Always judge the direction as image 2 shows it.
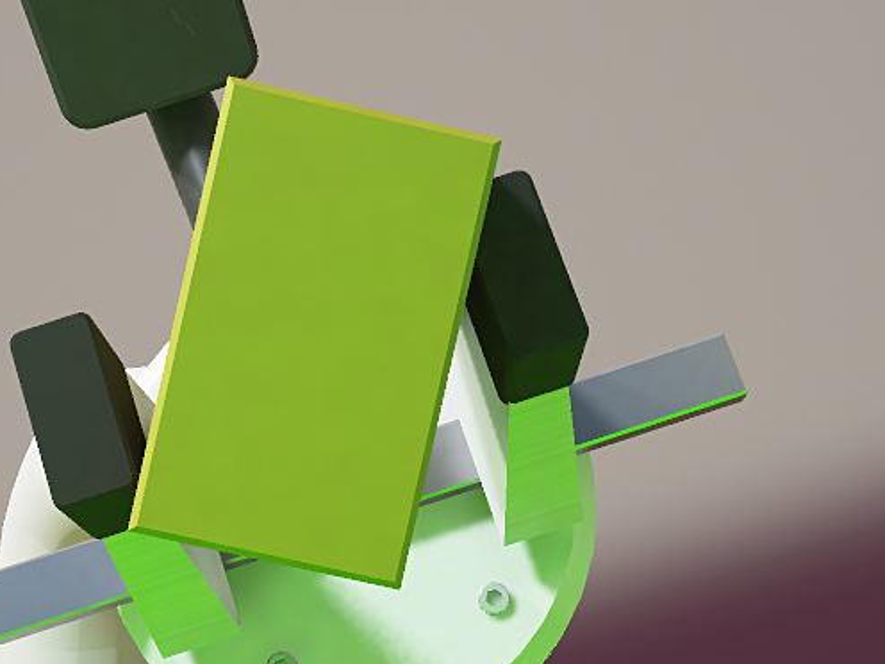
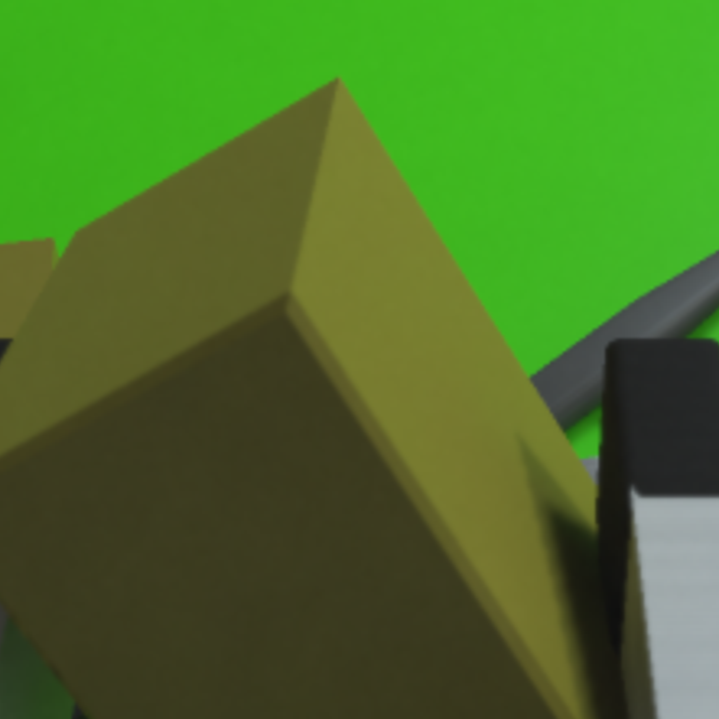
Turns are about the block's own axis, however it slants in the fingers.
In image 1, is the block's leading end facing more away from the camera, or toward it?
Toward

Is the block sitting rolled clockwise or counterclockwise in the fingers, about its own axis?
Counterclockwise

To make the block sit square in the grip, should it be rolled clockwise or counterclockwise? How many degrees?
Clockwise, 31°
